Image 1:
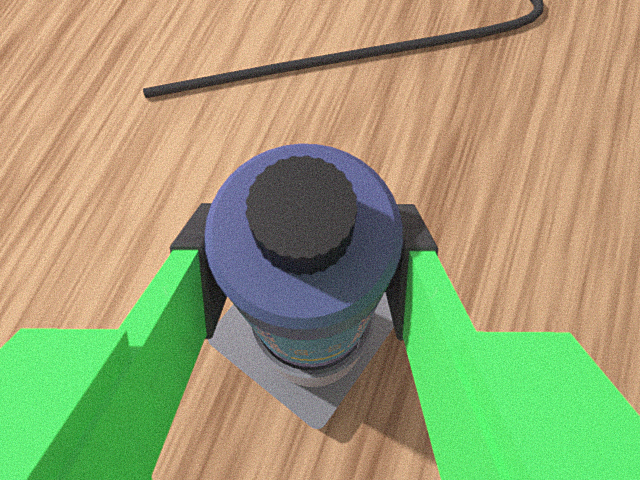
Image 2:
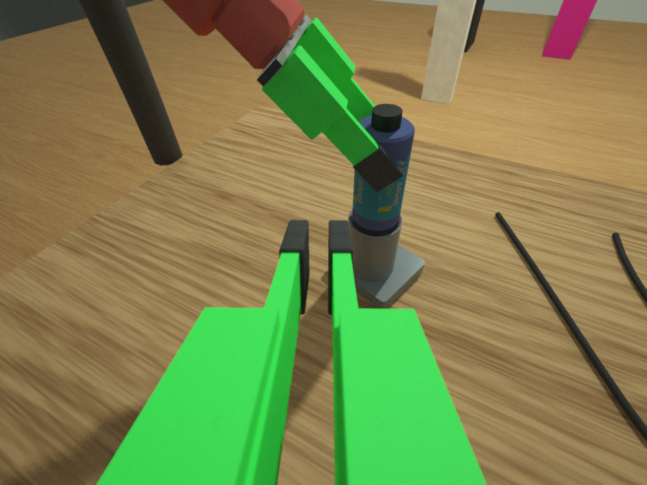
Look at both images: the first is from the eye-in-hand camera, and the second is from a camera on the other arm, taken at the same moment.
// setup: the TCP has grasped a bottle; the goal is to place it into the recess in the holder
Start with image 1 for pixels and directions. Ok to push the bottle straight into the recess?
Yes. It's lined up and straight, so guide it straight in.
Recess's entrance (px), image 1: x=311, y=311
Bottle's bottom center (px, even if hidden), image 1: x=311, y=309
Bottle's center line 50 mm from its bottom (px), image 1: x=308, y=276
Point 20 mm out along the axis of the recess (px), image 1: x=309, y=300
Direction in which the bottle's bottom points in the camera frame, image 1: [0.01, 0.34, 0.94]
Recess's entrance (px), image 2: x=375, y=218
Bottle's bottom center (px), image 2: x=375, y=216
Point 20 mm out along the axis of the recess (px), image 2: x=377, y=202
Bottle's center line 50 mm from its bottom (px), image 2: x=380, y=171
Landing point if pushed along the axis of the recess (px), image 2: x=375, y=218
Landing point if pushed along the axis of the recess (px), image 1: x=311, y=311
